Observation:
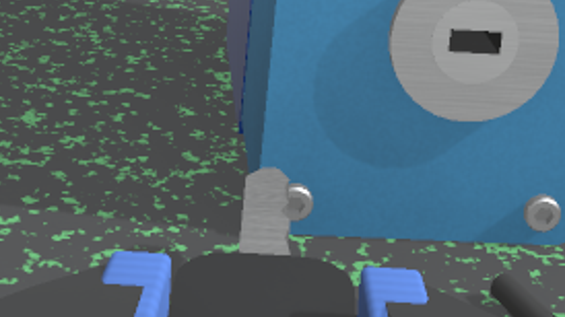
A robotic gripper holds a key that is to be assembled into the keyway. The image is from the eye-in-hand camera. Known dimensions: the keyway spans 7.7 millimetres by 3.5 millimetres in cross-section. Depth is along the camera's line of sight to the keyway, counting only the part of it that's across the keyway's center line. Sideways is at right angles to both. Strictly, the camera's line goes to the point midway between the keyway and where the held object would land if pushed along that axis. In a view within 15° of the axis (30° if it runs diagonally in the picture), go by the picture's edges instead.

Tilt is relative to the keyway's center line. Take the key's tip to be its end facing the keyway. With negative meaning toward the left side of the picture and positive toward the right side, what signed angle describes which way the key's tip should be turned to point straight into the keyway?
-6°
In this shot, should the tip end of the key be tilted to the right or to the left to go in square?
It should be tilted to the left.
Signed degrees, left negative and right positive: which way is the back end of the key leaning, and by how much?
-6°
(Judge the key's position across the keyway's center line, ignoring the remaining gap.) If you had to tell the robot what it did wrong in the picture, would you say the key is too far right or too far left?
I'd say it's too far left.
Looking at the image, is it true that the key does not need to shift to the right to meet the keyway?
No
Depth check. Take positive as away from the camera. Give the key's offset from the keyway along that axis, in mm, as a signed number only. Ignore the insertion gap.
+5.6
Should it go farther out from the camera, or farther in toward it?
Farther in toward the camera, 5.6 mm.
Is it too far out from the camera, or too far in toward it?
Too far out from the camera, 5.6 mm.
